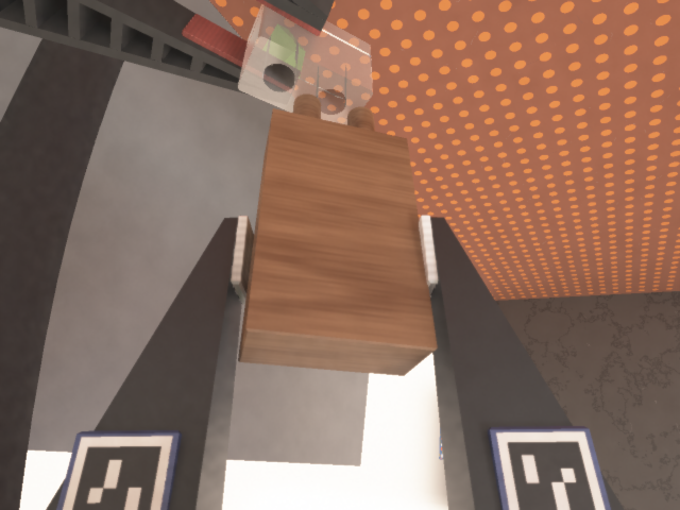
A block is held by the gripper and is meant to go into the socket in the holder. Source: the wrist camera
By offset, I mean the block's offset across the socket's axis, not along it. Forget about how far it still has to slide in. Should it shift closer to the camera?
Yes
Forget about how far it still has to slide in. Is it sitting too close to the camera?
No
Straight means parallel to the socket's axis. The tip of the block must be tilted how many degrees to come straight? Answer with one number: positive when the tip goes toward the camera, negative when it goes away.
+2°
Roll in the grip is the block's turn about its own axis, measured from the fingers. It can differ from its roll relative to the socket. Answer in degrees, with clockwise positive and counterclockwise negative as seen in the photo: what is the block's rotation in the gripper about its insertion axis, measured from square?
+15°
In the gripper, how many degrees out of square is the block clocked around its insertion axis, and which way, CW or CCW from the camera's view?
15° CW
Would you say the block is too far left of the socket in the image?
No
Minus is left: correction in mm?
-8.7 mm
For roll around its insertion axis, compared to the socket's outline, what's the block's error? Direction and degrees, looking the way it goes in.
Counterclockwise 13°
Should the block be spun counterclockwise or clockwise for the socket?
Clockwise
